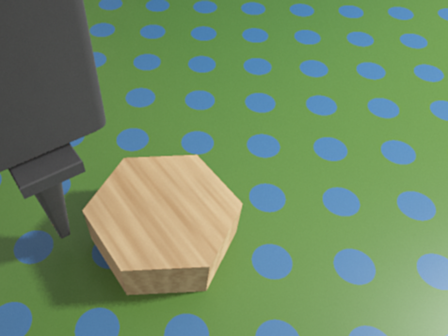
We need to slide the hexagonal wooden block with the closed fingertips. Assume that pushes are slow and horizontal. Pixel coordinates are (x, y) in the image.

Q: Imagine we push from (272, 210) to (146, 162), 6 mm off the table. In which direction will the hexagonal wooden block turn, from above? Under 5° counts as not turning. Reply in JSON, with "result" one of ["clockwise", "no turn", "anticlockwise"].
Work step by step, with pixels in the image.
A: In the image, it goes mostly left.
The center of mass is at (163, 221). Projected to the push's height, it's at (163, 230).
The push's line passes above the center of mass.
Pushing left, above the center of mass, turns it counterclockwise.
Answer: {"result": "anticlockwise"}
